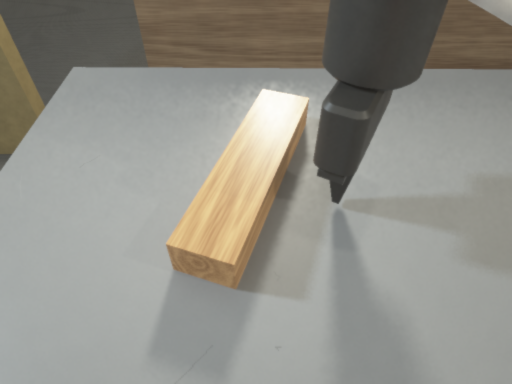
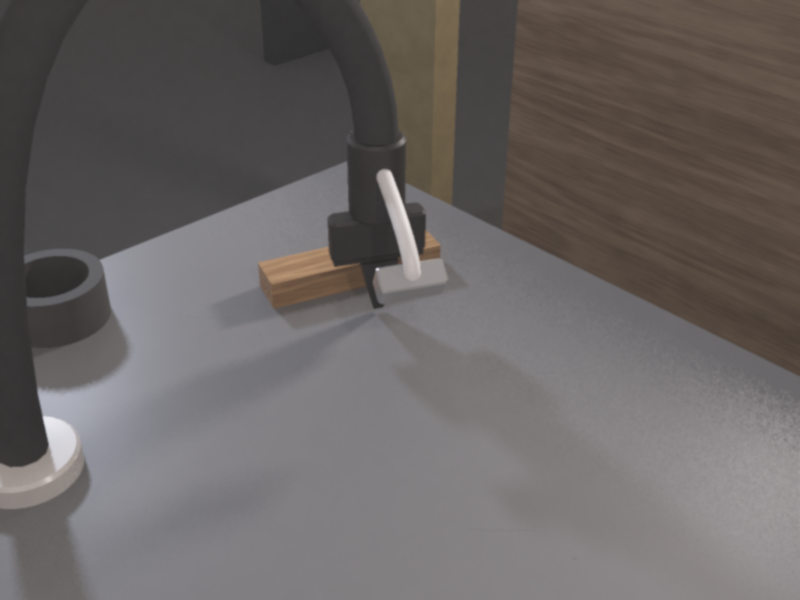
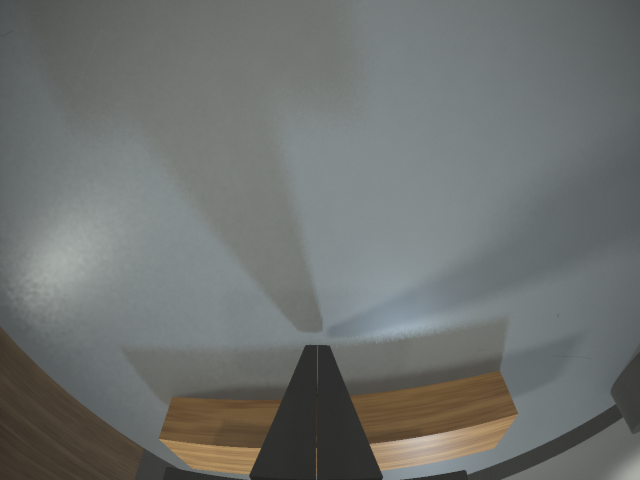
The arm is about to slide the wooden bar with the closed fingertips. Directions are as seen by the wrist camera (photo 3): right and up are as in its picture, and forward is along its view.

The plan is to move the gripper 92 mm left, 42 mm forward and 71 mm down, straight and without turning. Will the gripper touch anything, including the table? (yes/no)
yes

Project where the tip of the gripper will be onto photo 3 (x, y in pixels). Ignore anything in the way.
[174, 420]

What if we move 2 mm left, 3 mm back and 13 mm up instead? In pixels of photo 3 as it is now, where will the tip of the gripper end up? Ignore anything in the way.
[313, 319]

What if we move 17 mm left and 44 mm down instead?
[279, 434]

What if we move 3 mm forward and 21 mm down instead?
[317, 389]
